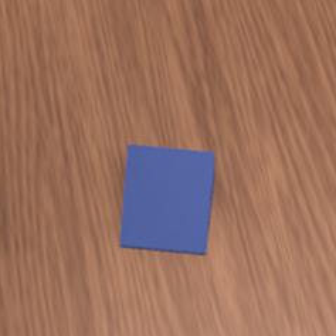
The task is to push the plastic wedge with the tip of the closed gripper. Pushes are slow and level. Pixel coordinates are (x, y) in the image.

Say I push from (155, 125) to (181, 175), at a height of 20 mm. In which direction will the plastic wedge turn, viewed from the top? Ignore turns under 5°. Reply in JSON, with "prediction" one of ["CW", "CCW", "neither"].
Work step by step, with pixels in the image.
In the image, it goes mostly down.
The center of mass is at (169, 193). Projected to the push's height, it's at (168, 186).
The push's line passes right of the center of mass.
Pushing down, right of the center of mass, turns it clockwise.
Answer: {"prediction": "CW"}
